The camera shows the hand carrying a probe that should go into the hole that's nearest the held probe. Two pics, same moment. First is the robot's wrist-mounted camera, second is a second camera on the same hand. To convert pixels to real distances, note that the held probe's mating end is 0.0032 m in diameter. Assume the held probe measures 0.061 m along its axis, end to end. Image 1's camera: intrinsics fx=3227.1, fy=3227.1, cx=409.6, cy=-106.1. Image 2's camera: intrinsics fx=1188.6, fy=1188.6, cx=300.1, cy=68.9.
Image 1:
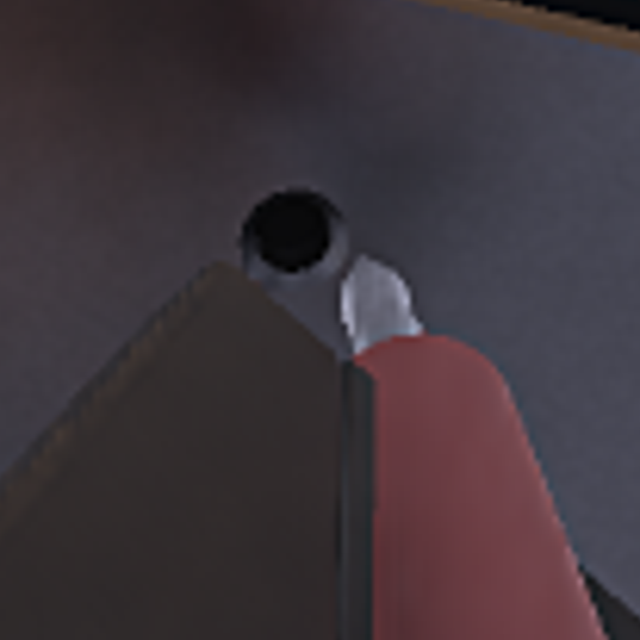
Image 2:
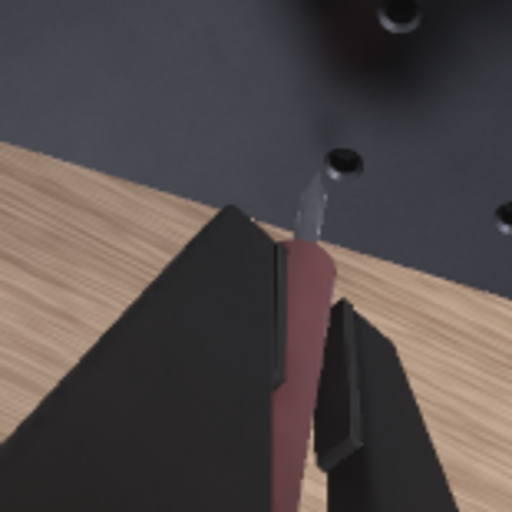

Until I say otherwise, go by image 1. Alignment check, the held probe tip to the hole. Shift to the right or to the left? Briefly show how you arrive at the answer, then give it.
Leading end at [362, 260], hole at [294, 241]
Gap along the axis ≈ 2.9 mm
Pushed straight in, it lands at [355, 239]
Its miss has a component of 58.4 px to the right
Scale that way ≈ 19.96 px/mm
Offset = 58.4 / 19.96 = 2.9 mm
Answer: left
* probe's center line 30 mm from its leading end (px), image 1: [447, 534]
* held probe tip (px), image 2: [318, 175]
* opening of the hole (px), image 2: [343, 164]
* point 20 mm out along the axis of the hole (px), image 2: [326, 258]
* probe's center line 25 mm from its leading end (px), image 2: [293, 298]
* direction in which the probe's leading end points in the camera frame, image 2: [0.13, -0.49, 0.86]
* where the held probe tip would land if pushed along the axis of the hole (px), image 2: [321, 162]
